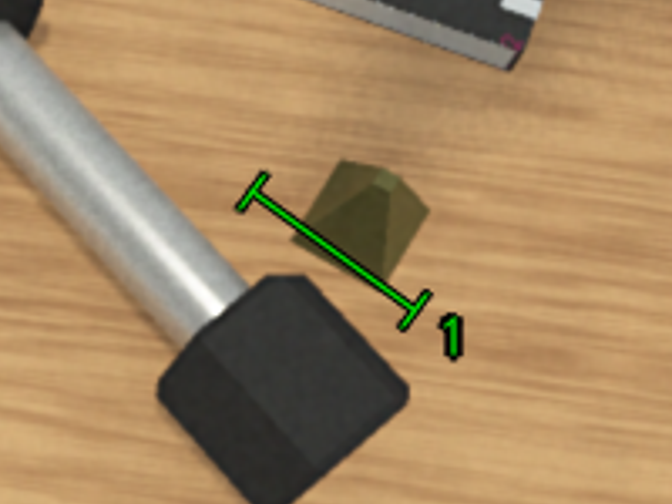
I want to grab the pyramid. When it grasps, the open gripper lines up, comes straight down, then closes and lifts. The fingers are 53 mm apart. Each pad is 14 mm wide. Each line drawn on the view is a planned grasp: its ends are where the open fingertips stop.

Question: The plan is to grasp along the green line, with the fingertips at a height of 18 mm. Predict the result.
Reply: The fingers miss it, and close on air.
